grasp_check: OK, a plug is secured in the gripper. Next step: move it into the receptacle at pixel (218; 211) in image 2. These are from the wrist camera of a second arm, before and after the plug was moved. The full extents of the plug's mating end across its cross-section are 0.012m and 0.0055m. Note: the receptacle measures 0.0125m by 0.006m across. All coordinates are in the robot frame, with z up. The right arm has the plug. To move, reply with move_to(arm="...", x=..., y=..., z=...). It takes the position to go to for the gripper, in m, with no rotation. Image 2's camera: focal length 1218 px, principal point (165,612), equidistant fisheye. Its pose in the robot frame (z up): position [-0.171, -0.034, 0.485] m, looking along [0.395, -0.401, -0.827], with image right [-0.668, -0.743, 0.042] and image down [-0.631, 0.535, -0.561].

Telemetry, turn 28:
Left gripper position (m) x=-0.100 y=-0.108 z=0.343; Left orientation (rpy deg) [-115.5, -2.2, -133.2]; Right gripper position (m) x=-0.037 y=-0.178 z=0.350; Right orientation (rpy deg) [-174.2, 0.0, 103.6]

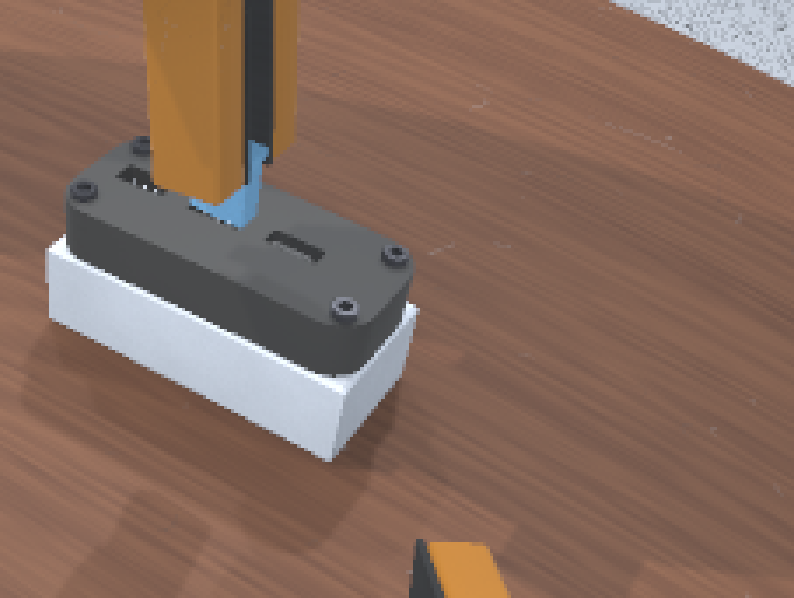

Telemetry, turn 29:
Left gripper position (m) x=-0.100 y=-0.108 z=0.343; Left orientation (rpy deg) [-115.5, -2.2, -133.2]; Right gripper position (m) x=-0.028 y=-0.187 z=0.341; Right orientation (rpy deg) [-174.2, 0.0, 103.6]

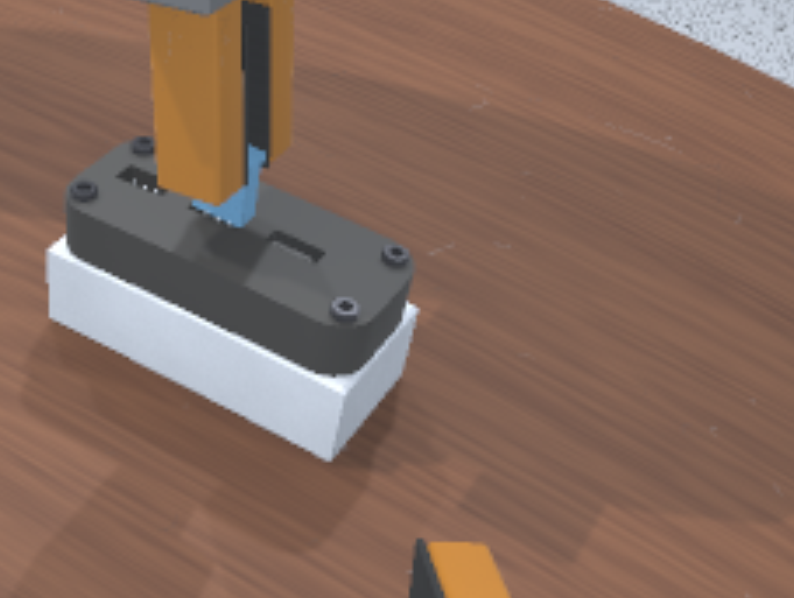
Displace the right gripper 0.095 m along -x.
move_to(arm="right", x=-0.123, y=-0.187, z=0.341)
